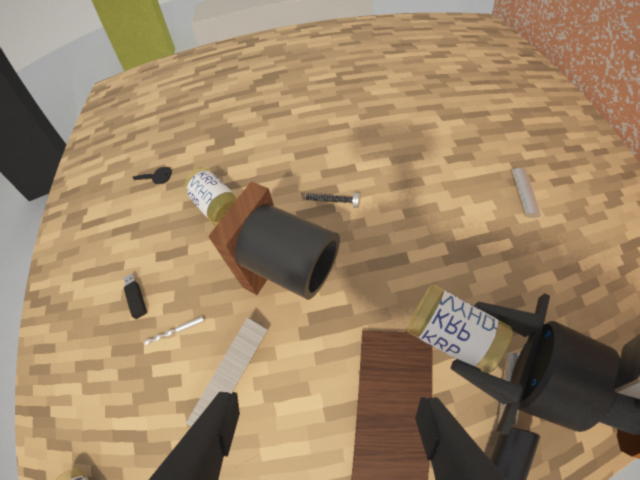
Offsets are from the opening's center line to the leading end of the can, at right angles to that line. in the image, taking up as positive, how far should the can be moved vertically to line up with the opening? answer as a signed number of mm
-2.0 mm
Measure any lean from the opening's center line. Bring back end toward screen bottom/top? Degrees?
Toward screen top, 5°
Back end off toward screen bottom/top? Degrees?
Toward screen bottom, 5°
